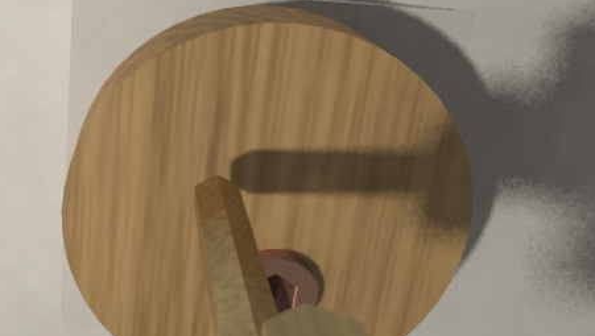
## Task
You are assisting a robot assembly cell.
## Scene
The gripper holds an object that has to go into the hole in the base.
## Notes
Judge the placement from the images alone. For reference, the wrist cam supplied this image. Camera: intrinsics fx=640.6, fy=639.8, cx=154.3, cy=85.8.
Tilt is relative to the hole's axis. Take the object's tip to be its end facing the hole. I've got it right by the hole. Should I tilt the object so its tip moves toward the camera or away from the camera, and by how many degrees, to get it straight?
Tip away from the camera, 3°
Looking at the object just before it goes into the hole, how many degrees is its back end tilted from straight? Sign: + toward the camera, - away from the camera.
-3°
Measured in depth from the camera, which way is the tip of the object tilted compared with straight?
Toward the camera
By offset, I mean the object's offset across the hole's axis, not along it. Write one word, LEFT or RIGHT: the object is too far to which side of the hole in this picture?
LEFT
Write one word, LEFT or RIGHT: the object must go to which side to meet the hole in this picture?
RIGHT
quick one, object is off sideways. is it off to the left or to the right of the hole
to the left
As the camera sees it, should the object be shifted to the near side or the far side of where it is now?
the far side
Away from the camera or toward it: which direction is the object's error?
Toward the camera.
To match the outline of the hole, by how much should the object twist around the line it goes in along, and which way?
Clockwise, 4°.
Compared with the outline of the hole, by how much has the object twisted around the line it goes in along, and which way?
Anticlockwise, 4°.
